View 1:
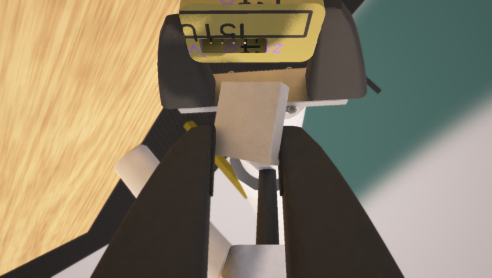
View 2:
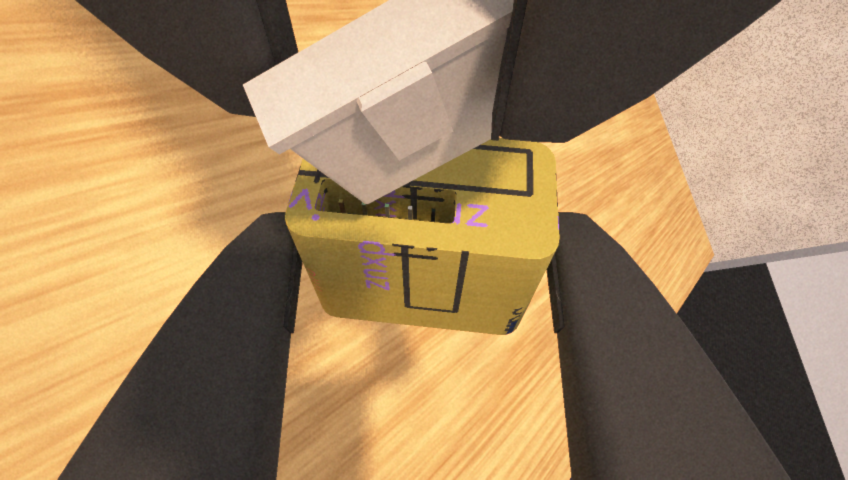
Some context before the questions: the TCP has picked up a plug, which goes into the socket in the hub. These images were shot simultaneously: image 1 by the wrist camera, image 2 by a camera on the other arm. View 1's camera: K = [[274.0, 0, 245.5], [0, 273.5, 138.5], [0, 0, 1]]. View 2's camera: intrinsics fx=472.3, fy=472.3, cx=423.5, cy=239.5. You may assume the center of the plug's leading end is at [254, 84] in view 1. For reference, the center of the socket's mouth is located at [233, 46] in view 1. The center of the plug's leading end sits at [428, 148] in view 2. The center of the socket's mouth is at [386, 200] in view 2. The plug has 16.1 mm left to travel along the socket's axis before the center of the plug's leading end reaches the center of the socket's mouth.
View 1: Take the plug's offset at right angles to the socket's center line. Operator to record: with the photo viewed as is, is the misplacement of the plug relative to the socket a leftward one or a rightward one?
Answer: Rightward
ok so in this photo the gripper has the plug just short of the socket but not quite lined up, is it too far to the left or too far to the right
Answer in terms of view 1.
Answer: too far to the right
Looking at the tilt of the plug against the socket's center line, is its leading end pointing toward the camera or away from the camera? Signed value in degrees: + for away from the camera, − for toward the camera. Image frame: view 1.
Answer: -23
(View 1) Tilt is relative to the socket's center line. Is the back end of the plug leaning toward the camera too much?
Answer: No
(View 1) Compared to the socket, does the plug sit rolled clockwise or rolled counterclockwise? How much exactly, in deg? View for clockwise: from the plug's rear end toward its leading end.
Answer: counterclockwise, 30 degrees
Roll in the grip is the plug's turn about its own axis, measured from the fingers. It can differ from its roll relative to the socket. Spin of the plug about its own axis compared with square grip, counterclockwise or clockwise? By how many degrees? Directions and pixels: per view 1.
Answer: counterclockwise, 32 degrees
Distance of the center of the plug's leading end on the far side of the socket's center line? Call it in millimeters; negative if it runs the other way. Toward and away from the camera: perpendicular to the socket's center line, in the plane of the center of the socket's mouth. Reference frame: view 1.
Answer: 1.5
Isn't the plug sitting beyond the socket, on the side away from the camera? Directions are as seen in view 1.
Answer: Yes
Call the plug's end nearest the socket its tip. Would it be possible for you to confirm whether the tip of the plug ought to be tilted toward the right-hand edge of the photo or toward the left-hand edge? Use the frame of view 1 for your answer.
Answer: It ought to be tilted toward the left-hand edge.
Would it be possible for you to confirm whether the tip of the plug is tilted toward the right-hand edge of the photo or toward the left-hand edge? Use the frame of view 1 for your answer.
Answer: It is tilted toward the right-hand edge.
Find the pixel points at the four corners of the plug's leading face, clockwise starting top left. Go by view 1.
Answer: [221, 81], [281, 81], [290, 87], [231, 86]
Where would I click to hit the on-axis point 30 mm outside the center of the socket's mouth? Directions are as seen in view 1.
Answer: [232, 116]
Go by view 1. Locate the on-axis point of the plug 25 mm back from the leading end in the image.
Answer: [242, 155]
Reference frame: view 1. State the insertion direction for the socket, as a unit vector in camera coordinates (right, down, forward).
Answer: [0.00, -0.90, 0.44]
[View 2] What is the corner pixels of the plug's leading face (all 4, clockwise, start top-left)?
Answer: [347, 167], [492, 89], [514, 127], [365, 206]
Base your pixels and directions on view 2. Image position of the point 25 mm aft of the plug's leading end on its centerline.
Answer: [378, 55]
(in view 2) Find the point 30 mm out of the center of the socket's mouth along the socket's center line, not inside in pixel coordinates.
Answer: [372, 54]
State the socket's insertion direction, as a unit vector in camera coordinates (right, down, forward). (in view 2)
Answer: [-0.01, 0.52, 0.85]
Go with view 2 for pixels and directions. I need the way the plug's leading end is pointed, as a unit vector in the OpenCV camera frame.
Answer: [0.20, 0.16, 0.97]
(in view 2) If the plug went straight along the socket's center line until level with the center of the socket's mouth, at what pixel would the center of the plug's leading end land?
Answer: [426, 211]
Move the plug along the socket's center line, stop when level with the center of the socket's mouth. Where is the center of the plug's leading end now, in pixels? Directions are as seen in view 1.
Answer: [253, 49]
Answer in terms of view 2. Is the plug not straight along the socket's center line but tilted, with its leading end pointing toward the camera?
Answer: no
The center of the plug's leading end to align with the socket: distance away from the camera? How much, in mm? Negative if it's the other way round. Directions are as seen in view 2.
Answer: 2.7
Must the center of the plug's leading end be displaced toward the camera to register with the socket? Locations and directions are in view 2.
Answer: no
